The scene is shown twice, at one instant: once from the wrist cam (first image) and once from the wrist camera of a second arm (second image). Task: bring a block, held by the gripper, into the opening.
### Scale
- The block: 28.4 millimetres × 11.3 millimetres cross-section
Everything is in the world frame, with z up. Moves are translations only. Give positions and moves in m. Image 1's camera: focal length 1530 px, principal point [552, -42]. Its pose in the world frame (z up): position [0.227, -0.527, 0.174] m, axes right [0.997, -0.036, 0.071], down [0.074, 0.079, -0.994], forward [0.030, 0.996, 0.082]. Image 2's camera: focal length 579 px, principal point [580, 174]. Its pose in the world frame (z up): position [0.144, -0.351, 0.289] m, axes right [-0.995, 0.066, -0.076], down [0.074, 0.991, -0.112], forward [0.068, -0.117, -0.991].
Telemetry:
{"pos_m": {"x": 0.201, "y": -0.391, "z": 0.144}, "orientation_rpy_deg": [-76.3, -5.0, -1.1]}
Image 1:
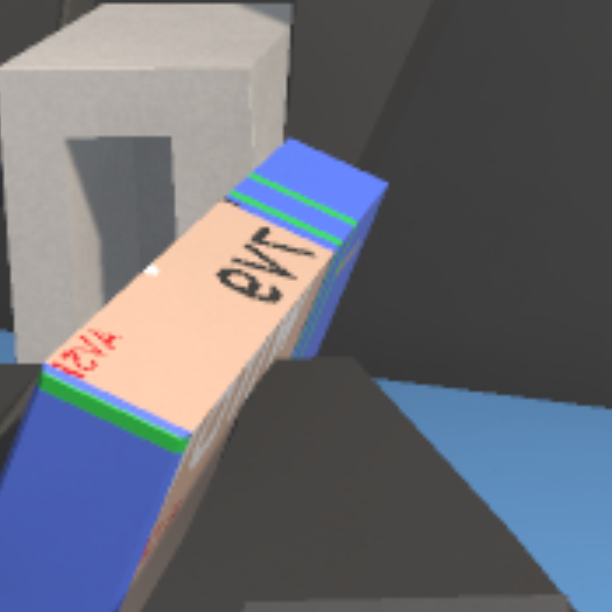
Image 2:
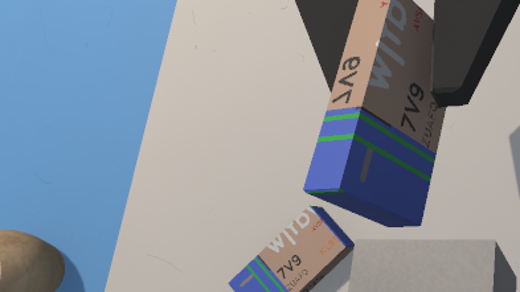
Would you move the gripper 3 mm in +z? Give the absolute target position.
{"x": 0.201, "y": -0.391, "z": 0.147}
